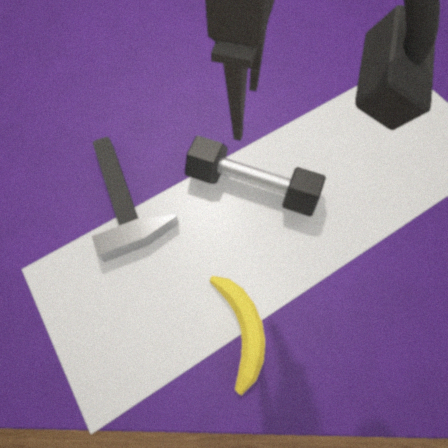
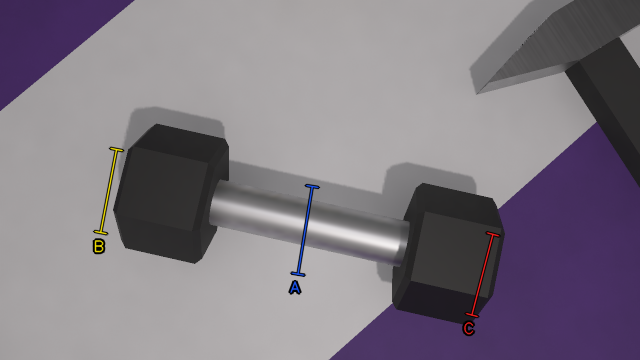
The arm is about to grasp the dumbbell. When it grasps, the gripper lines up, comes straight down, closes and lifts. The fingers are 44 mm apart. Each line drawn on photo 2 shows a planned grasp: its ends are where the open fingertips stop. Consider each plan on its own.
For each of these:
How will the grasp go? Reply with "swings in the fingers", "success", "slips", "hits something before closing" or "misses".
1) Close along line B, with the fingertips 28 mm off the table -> misses
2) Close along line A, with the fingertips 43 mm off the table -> misses
